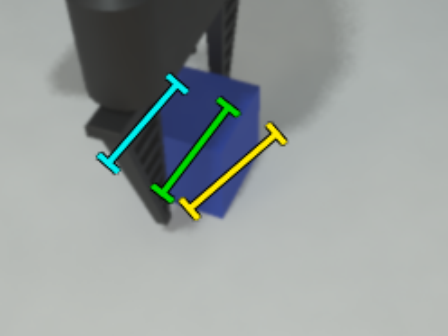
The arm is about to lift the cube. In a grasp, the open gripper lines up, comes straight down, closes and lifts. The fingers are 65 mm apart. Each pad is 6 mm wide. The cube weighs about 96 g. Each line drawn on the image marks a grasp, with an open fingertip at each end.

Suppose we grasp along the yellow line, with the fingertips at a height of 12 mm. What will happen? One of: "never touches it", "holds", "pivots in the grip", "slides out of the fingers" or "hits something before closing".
slides out of the fingers
